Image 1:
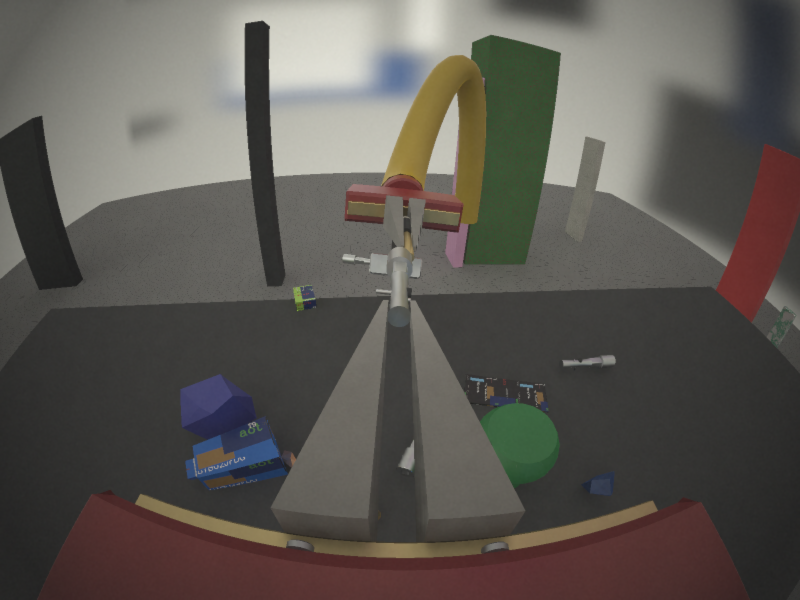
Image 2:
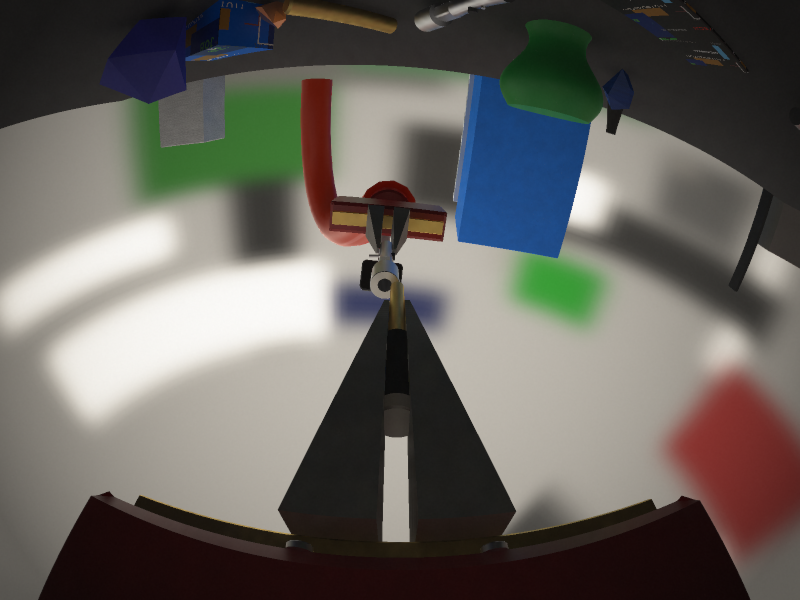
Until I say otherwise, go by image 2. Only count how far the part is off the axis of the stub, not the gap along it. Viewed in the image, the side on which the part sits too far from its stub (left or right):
Left

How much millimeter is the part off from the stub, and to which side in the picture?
6.7 mm to the left

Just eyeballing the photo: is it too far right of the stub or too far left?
It's too far left.

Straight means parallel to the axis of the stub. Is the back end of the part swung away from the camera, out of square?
Yes

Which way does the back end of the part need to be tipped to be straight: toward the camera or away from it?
The back end needs to be tipped toward the camera.

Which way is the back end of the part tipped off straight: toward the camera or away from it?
The back end is tipped away from the camera.
